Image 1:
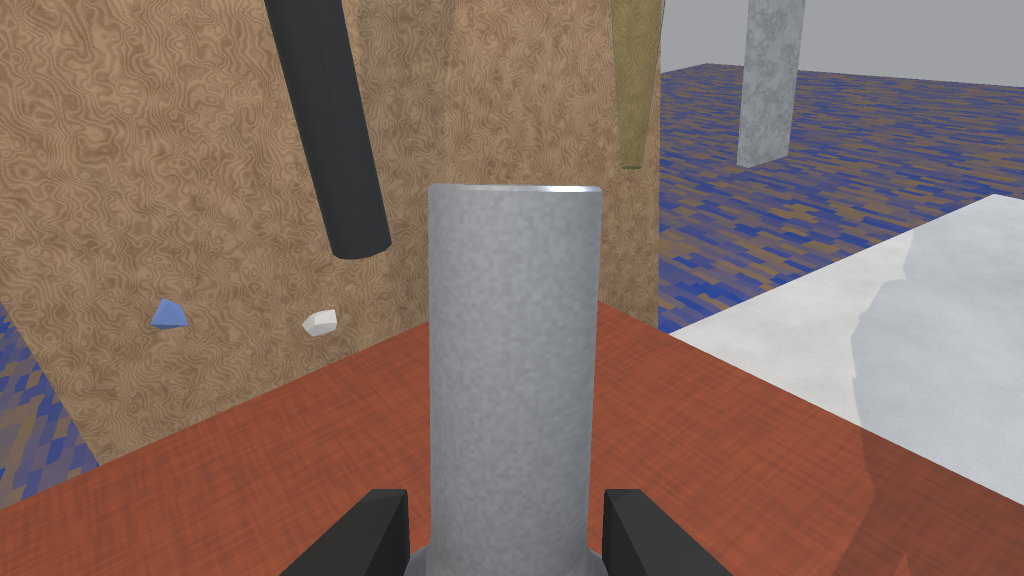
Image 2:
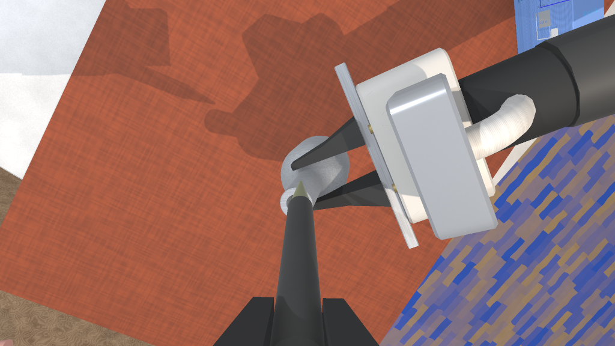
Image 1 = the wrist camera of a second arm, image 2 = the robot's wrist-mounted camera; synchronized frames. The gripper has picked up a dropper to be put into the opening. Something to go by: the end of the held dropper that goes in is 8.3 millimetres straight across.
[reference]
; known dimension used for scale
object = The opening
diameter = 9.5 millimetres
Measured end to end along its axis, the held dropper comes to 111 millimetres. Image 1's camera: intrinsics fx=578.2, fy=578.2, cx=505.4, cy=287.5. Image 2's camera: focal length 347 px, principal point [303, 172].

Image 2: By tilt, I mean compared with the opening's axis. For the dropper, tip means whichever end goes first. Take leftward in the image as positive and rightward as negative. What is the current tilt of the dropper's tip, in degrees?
11°
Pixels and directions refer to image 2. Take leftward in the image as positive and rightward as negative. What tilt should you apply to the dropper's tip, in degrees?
-11°
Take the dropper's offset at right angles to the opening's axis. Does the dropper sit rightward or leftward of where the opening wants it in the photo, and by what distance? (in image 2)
Rightward, 2.7 mm
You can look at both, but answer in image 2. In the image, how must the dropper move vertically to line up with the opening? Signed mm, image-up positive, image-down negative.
-11.3 mm
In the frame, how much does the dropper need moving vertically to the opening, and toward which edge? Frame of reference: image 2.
11.3 mm, toward the bottom edge
